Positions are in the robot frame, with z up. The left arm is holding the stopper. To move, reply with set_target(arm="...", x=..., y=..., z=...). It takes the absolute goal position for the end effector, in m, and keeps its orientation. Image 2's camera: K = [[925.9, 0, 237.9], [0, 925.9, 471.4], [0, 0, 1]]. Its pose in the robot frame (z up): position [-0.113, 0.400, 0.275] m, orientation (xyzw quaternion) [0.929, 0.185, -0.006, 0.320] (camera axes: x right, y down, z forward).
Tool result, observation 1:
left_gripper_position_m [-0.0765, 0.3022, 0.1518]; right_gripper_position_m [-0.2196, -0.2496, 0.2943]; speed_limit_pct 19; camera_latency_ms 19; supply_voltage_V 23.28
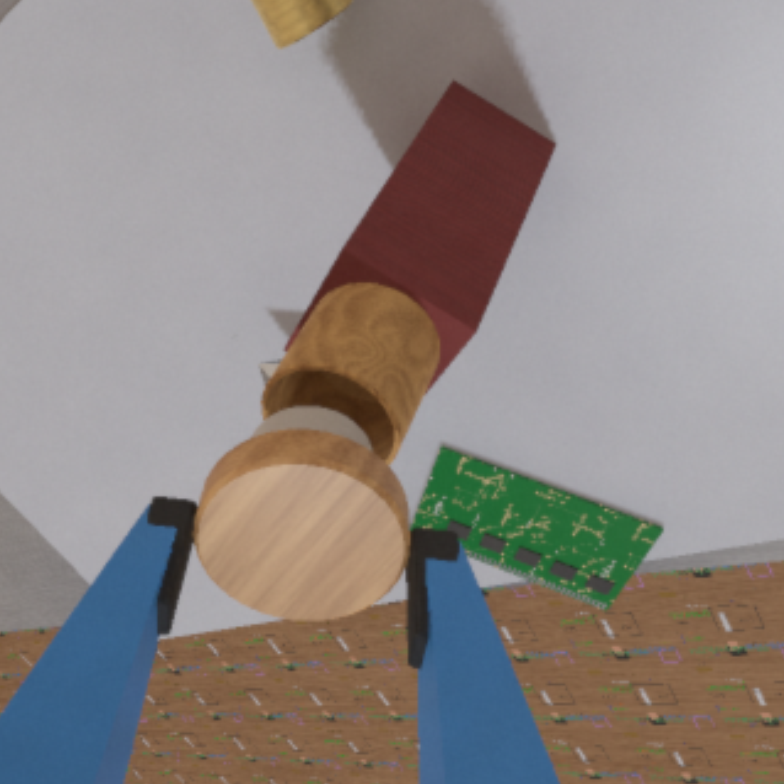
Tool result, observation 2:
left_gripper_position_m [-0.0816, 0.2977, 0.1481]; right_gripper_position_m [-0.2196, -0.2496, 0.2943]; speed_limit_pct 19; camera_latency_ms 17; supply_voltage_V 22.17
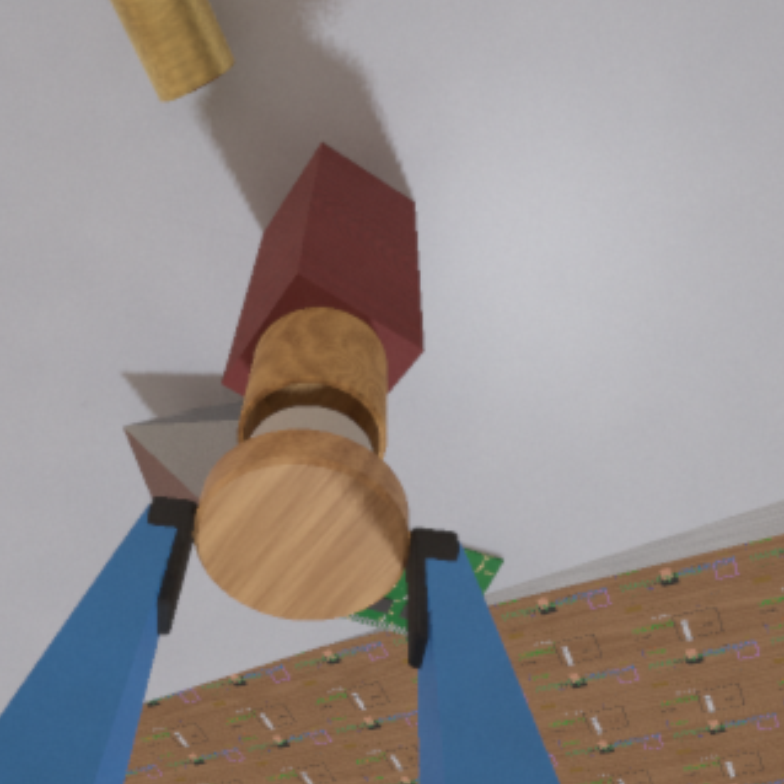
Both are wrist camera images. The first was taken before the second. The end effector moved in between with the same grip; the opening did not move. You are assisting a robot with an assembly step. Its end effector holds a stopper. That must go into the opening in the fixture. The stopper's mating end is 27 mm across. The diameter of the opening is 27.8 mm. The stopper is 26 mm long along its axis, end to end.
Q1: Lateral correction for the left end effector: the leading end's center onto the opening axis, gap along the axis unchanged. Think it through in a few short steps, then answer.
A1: Now at [-0.0816, 0.2977, 0.1481]
Move by [-0.0001, -0.0003, 0.0000]
x: -0.0816 - 0.0001 = -0.0817
y: 0.2977 - 0.0003 = 0.2974
z: 0.1481 + 0.0000 = 0.1481
Final answer: set_target(arm="left", x=-0.0817, y=0.2974, z=0.1481)
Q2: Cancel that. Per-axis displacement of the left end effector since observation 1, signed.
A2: [-0.0051, -0.0045, -0.0037]
